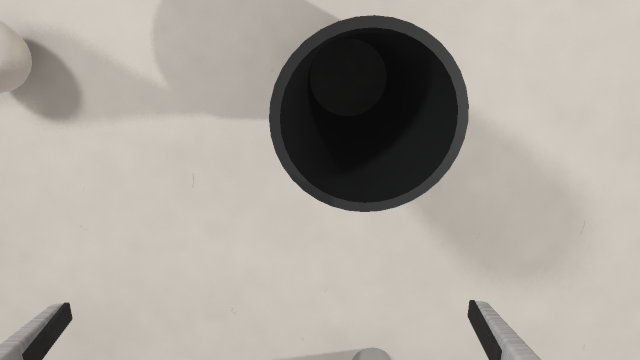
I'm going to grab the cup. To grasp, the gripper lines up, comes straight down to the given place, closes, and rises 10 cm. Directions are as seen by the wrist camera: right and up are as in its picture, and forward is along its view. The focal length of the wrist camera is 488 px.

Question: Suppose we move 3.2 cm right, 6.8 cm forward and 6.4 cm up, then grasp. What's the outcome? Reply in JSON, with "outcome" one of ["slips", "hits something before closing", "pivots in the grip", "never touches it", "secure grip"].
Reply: {"outcome": "secure grip"}
